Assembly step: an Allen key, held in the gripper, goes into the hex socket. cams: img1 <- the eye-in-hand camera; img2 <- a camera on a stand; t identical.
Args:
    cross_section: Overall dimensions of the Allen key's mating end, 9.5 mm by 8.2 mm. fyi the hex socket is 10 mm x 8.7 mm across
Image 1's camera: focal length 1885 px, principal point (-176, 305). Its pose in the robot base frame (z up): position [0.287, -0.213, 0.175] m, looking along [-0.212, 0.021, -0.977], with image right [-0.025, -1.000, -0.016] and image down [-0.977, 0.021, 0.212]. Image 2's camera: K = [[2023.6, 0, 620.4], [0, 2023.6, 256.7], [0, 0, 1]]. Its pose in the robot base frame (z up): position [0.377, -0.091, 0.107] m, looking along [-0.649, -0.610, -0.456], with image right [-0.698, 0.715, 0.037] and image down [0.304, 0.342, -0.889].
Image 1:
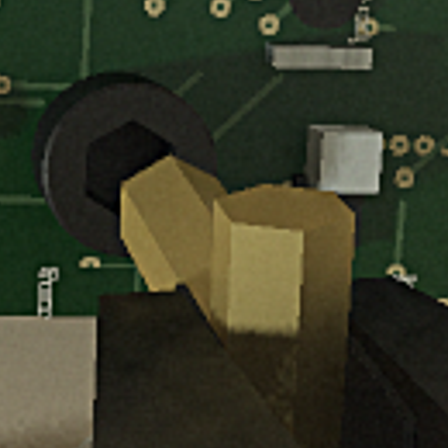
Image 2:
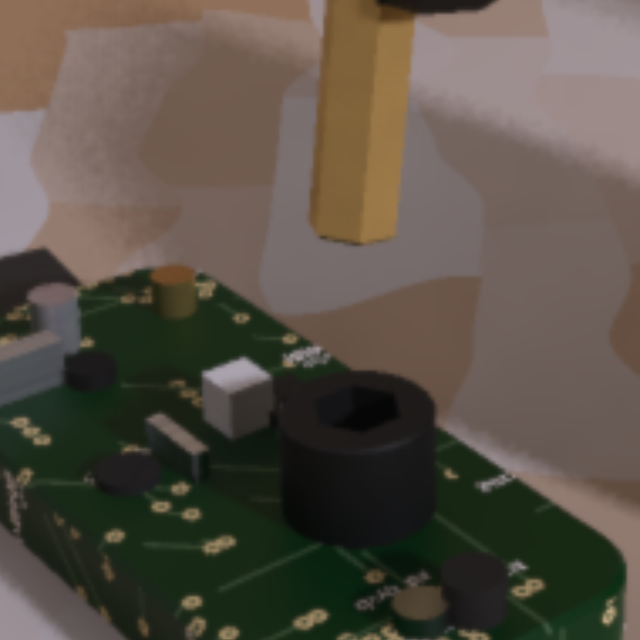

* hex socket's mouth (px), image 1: (130, 171)
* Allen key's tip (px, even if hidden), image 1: (166, 205)
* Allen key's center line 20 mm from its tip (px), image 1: (222, 292)
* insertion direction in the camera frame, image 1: [0.02, -0.21, 0.98]
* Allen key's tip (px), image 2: (351, 233)
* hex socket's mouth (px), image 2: (357, 408)
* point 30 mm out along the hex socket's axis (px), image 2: (350, 154)
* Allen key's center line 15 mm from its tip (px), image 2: (363, 92)
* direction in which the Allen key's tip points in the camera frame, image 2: [-0.12, 0.95, 0.30]
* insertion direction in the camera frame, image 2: [-0.04, 0.89, 0.46]
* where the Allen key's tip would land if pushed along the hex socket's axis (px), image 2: (355, 408)
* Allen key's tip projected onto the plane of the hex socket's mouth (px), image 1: (132, 170)
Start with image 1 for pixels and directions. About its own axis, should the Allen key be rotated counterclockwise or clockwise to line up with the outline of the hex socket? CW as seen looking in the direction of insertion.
clockwise
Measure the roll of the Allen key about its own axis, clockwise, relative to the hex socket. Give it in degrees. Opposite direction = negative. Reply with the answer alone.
-4
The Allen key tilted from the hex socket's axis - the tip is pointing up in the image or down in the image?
up
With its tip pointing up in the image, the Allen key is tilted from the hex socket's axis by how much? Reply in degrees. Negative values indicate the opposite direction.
+10
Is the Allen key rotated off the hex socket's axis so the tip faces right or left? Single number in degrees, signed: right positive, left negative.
-4
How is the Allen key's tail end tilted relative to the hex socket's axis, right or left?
right
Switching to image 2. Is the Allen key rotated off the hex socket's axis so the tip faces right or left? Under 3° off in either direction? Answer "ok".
left
